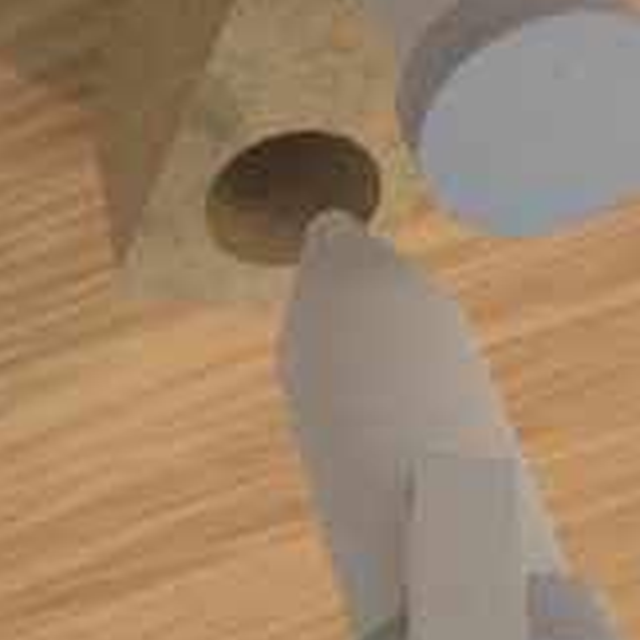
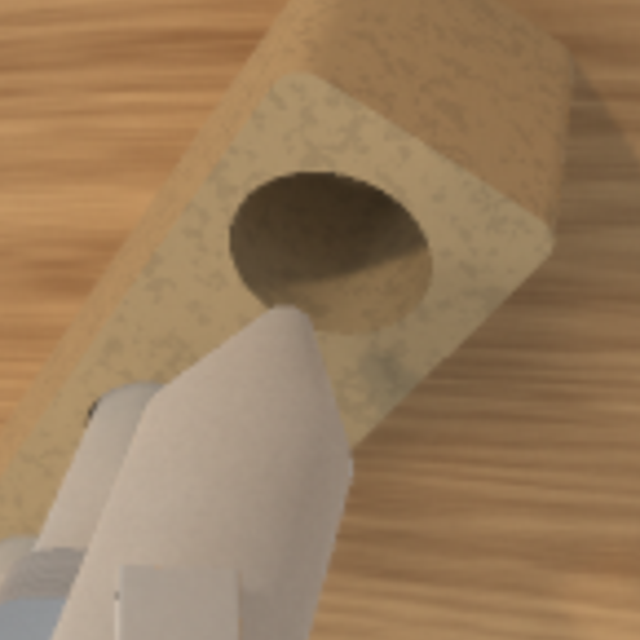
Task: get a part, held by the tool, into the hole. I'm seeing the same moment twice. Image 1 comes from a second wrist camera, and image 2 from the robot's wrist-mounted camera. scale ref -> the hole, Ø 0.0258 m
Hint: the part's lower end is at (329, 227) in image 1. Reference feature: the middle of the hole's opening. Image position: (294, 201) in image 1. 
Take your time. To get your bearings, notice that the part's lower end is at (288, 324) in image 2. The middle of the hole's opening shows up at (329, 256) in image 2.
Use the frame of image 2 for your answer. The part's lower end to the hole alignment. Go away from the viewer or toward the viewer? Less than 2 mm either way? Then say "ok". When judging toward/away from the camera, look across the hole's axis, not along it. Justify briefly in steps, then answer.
Image 2: tip at (288, 324), hole at (329, 256)
Image 1: tip at (329, 227), hole at (294, 201)
Let g be the gap along the axis, d the offset away from image 2's camera, and s the offset to the right in image 2
s ≈ -2.2 mm
In image 2 it looks 9.5 mm out along the axis: 0.64 g + 0.77 d + 0.01 s = 9.5
In image 1 it looks 4.7 mm out along the axis: 0.69 g - 0.69 d - 0.24 s = 4.7
Solving: g = 10.1 mm, d = 4.0 mm
Final answer: toward

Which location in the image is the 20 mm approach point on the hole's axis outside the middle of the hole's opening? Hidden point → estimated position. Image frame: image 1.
(326, 301)

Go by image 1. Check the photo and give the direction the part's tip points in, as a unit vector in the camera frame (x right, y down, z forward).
[-0.26, -0.81, 0.53]

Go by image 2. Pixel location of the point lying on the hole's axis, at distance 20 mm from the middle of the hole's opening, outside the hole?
(296, 362)

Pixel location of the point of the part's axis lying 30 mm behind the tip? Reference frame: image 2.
(227, 504)

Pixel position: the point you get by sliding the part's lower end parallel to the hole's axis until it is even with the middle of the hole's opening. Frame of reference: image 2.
(305, 273)

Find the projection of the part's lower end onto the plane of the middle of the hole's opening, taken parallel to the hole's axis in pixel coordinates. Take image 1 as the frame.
(312, 179)

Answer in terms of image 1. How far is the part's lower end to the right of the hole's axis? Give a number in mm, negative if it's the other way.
3.5

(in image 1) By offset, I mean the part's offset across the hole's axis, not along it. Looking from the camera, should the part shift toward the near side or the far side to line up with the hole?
Far side

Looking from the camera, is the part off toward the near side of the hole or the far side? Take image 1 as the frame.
Near side
